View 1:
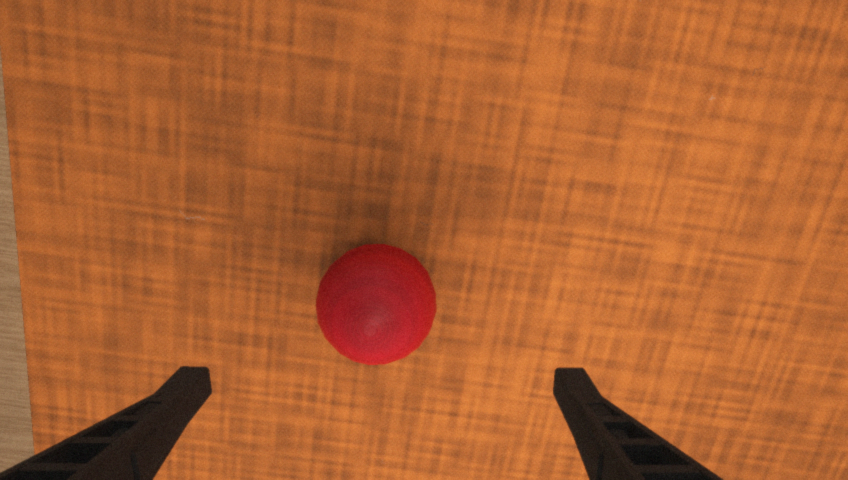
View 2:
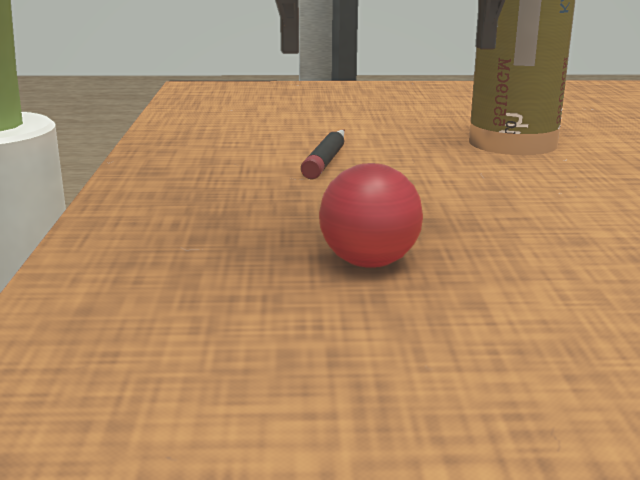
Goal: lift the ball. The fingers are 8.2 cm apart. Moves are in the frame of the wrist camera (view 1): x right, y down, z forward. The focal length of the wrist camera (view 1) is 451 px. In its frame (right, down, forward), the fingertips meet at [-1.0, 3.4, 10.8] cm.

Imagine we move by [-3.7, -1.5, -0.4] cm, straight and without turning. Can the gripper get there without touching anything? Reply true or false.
true

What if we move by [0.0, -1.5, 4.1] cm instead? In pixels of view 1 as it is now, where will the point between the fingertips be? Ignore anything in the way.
[393, 296]

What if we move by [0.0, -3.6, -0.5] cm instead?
[380, 231]

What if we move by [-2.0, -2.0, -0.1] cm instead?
[299, 298]

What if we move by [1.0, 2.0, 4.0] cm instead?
[422, 403]
